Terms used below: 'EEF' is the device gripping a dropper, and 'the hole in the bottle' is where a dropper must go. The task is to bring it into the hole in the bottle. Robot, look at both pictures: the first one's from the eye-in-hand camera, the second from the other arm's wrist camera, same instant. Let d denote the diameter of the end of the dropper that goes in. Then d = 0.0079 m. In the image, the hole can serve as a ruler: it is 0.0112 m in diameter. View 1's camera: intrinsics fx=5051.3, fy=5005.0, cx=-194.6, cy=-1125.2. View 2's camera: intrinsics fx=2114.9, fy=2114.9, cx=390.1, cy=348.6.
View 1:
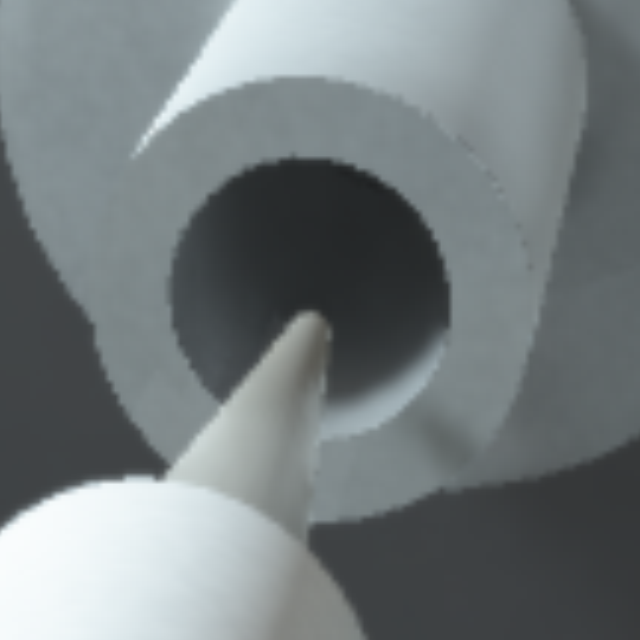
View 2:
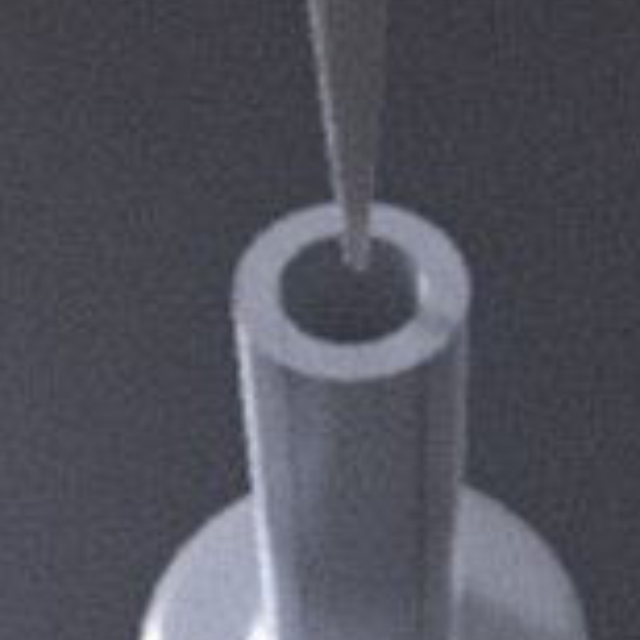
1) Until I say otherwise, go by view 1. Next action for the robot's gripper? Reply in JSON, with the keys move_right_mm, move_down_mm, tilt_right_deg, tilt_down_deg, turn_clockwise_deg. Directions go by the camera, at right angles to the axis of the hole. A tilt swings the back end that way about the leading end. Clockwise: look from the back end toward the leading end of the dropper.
{"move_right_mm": -0.4, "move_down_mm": -0.6, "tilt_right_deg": 0, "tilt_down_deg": 0, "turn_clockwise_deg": 0}
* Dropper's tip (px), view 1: (310, 332)
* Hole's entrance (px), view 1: (309, 298)
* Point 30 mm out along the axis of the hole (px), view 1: (221, 501)
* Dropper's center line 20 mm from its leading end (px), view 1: (254, 466)
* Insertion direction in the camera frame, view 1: [0.20, 0.05, 0.98]
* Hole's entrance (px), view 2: (351, 287)
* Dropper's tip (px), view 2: (357, 263)
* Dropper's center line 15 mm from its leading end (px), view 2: (352, 116)
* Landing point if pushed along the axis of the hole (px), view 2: (358, 292)
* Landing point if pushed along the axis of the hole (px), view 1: (318, 313)
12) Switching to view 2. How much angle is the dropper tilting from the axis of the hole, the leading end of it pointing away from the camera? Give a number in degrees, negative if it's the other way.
0
